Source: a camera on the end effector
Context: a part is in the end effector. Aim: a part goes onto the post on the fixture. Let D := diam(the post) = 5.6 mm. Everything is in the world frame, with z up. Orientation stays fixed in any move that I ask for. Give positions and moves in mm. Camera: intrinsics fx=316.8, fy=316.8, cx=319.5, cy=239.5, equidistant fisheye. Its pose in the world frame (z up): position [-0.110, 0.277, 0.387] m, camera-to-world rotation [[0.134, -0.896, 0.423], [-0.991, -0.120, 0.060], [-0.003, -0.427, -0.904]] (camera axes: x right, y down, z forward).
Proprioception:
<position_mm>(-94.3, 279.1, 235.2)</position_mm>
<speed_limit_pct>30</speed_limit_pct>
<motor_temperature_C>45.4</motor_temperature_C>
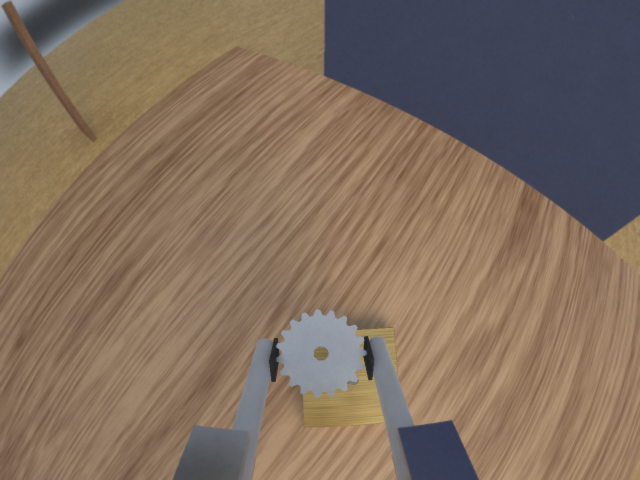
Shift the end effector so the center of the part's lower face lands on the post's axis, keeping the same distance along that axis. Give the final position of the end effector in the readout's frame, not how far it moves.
(-104.6, 260.3, 235.2)

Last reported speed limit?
30%
